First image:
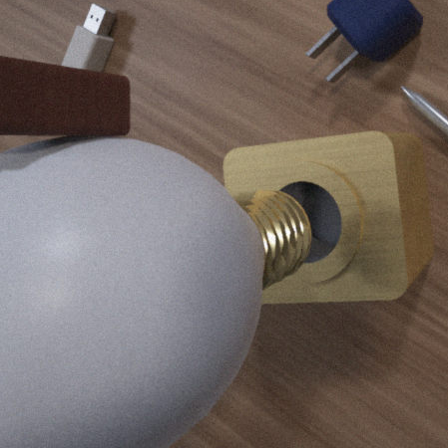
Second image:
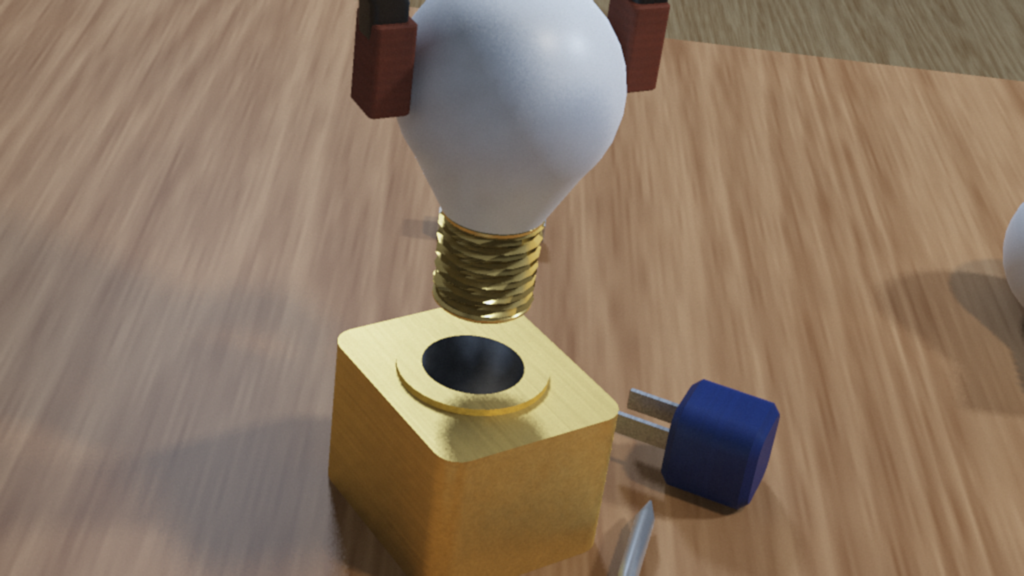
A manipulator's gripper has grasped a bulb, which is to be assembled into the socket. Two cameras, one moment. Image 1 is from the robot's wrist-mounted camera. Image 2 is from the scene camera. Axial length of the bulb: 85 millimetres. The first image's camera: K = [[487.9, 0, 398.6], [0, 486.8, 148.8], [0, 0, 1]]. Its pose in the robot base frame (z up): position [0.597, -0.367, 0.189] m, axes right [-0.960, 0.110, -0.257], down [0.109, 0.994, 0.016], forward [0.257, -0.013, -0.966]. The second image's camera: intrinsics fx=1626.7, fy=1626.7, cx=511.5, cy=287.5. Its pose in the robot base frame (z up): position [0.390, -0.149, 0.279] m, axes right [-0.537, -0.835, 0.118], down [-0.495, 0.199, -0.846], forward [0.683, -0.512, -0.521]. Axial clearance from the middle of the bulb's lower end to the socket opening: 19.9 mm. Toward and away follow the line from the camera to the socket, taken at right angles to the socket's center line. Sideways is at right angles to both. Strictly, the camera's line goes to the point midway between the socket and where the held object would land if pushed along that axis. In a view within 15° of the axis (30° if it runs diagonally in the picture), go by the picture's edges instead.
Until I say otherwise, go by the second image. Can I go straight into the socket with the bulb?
Yes. It's lined up and straight, so push it straight in.
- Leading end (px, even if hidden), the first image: [271, 233]
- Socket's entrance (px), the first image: [303, 222]
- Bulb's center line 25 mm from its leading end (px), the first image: [216, 253]
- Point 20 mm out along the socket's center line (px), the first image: [271, 233]
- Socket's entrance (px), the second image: [473, 363]
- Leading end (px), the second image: [481, 298]
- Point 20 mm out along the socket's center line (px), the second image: [481, 297]
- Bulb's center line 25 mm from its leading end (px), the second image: [493, 210]
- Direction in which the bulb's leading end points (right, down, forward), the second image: [-0.12, 0.85, 0.52]
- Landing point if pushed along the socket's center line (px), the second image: [473, 363]
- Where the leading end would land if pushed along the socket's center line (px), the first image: [303, 222]
